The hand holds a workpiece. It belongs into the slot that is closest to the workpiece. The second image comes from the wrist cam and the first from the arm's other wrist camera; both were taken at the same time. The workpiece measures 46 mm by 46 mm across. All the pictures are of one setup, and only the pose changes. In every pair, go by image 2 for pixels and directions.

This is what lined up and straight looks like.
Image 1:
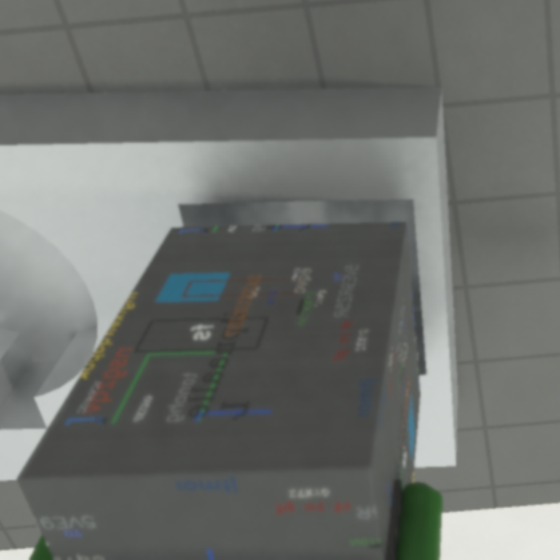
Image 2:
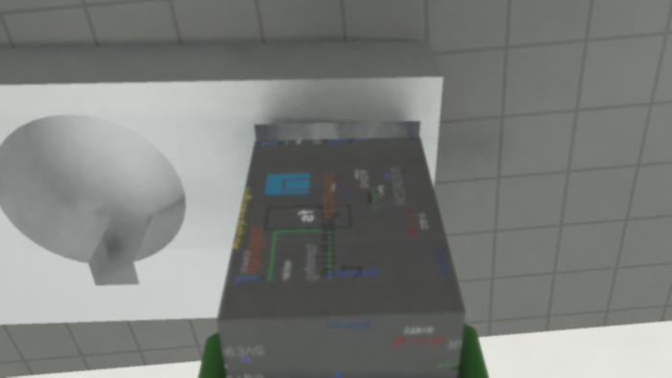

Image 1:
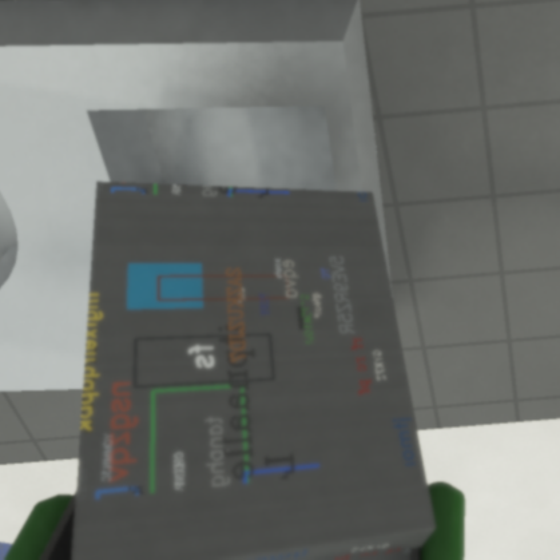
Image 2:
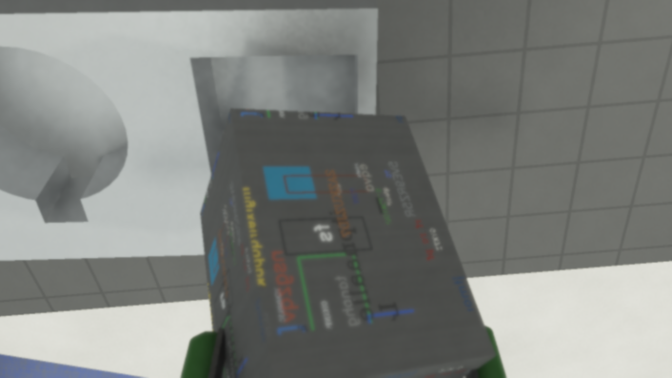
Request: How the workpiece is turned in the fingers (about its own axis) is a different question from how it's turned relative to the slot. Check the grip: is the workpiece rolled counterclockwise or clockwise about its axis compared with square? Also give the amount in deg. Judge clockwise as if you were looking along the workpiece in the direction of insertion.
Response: Clockwise, 20°
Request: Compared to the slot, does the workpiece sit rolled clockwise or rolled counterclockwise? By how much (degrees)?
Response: Clockwise, 18°
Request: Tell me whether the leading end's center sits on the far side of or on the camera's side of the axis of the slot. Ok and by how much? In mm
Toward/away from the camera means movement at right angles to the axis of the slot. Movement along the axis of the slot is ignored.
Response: Camera's side, 3 mm
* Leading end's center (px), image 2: (298, 165)
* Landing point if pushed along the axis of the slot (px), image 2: (301, 119)
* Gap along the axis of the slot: 23 mm

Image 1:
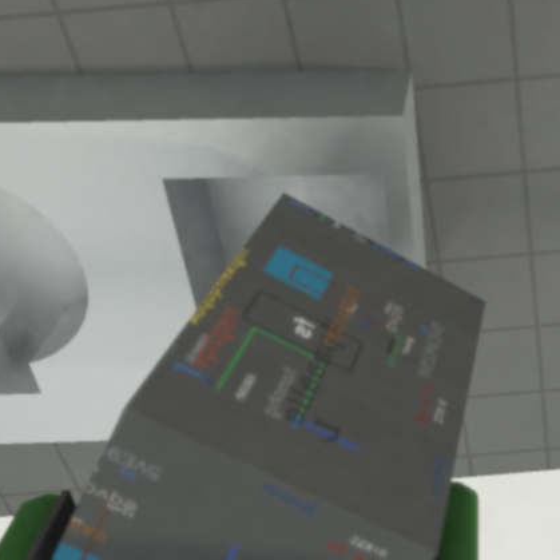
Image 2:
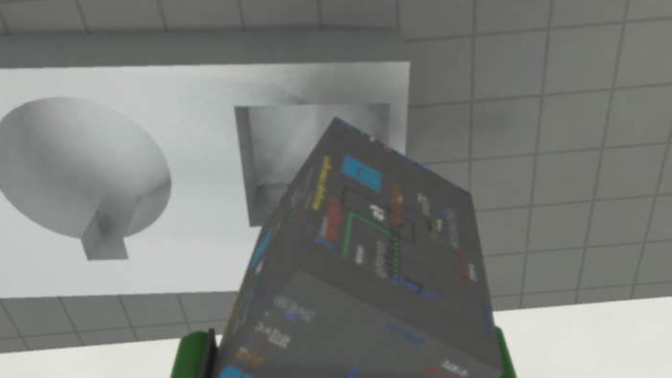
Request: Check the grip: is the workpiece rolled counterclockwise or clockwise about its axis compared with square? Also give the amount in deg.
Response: Clockwise, 31°
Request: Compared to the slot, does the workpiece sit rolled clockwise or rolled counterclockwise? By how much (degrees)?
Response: Clockwise, 31°
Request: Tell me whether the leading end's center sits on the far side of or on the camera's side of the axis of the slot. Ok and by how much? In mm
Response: Far side, 1 mm
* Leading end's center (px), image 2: (362, 210)
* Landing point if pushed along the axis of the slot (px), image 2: (359, 171)
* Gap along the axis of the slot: 21 mm

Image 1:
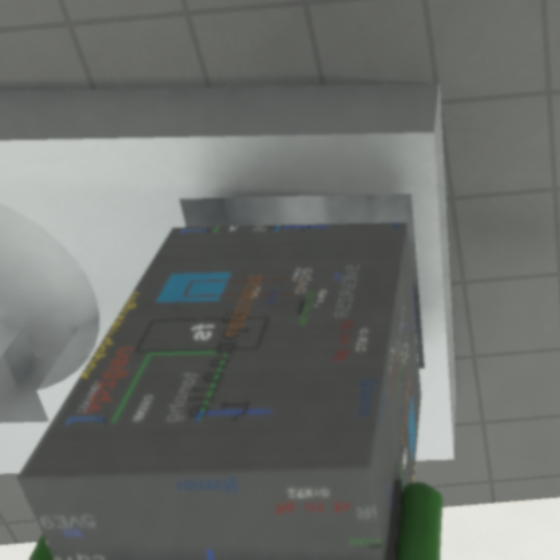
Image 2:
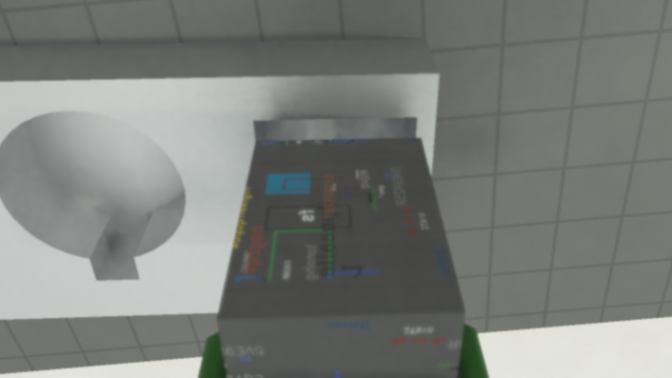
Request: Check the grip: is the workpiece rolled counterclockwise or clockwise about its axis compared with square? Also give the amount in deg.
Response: 0°
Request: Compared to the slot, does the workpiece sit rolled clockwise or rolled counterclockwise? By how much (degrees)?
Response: 0°
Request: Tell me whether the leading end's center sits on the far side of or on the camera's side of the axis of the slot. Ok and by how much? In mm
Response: 0 mm
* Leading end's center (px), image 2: (340, 204)
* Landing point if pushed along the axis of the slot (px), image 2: (339, 185)
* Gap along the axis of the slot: 10 mm

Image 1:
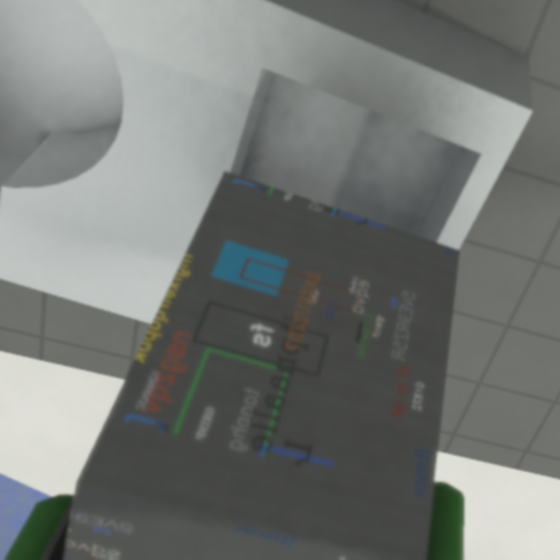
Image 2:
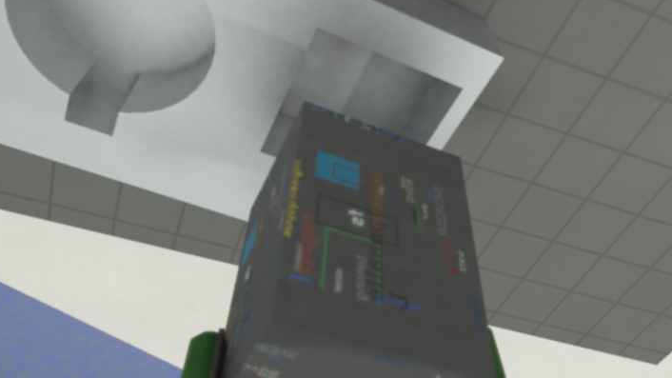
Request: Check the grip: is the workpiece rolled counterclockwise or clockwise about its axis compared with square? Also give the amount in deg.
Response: Clockwise, 24°
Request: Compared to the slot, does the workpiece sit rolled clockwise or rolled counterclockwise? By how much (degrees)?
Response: Counterclockwise, 1°
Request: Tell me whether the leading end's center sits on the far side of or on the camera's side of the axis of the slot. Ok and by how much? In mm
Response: Far side, 7 mm
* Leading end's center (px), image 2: (350, 183)
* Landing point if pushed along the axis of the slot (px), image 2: (350, 140)
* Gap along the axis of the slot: 22 mm

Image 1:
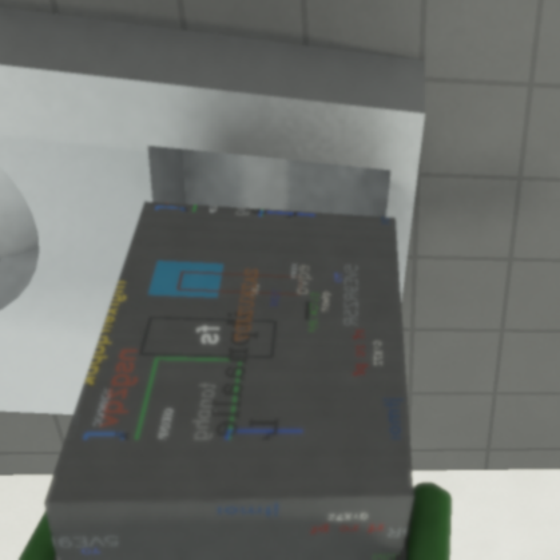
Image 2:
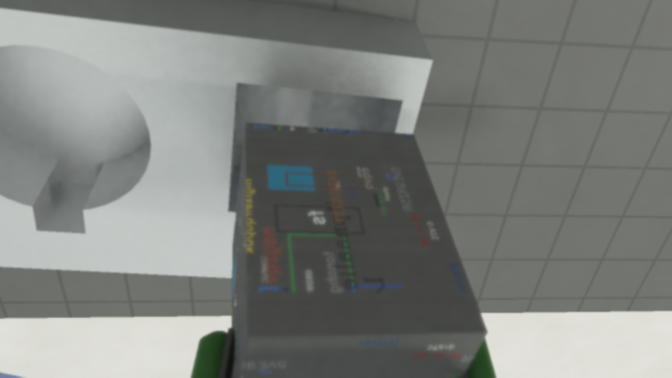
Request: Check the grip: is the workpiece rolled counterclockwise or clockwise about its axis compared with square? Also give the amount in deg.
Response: Clockwise, 12°
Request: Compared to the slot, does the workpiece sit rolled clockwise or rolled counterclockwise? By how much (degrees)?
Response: Clockwise, 1°
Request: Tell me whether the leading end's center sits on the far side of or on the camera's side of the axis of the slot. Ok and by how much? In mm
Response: Far side, 2 mm
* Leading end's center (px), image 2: (318, 190)
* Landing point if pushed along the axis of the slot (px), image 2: (317, 163)
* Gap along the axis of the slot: 13 mm
